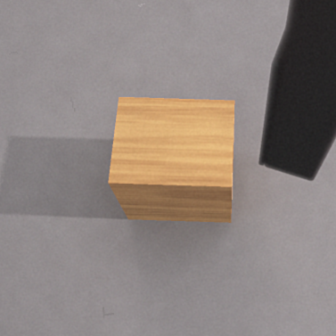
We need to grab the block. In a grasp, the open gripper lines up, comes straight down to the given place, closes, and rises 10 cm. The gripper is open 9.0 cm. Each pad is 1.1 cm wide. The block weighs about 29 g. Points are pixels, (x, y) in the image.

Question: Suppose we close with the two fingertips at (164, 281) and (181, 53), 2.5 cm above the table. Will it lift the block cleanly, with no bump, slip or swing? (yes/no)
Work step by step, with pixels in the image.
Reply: Way in: clear.
The fingers overlap it by 1.1 cm from their tips.
Width at the pads: 3.2 cm
Once gripped, the pads press on it head-on.
Weight: about 29 g
Center of mass: (178, 163), 0.1 cm horizontally from the middle of where it's gripped
The pads can hold that.
Answer: yes
